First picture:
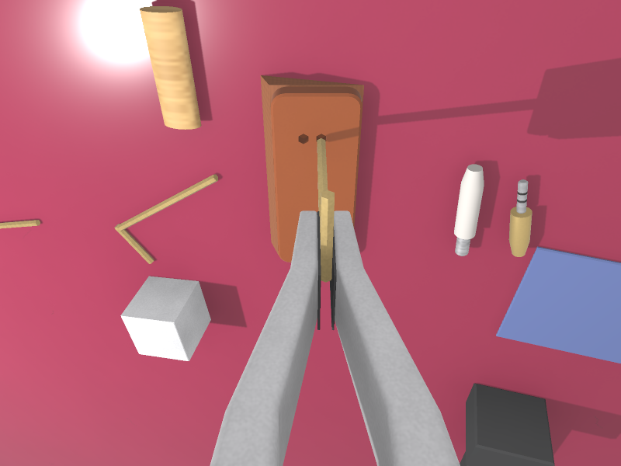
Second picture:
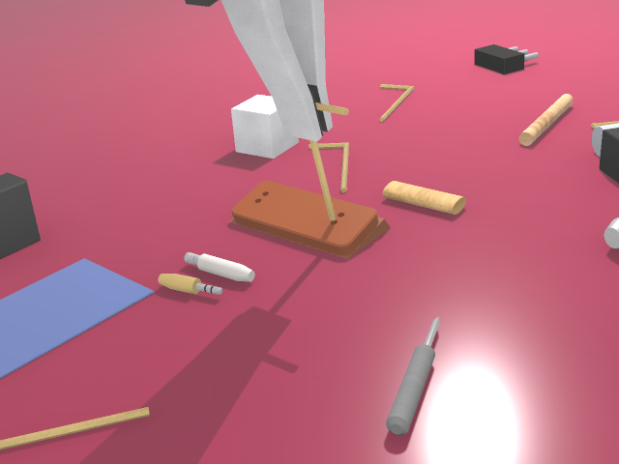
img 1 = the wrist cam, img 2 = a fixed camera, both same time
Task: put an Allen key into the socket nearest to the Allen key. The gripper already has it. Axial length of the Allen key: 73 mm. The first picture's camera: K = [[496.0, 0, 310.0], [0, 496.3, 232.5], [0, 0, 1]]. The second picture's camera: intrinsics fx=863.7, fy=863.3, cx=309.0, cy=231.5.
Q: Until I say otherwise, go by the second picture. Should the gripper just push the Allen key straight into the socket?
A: Yes. It's lined up and straight, so push it straight in.
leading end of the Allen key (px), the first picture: (321, 142)
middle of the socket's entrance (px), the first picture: (321, 138)
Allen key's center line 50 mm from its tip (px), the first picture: (324, 223)
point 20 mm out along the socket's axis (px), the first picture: (322, 166)
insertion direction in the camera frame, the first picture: [0.00, -0.63, 0.78]
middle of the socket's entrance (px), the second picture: (333, 222)
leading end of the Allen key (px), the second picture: (332, 219)
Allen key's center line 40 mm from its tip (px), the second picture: (317, 157)
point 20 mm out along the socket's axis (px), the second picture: (326, 192)
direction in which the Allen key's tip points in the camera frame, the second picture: [0.21, 0.76, 0.61]
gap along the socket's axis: 2 mm
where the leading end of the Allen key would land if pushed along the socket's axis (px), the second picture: (333, 222)
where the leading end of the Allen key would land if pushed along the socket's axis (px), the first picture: (321, 139)
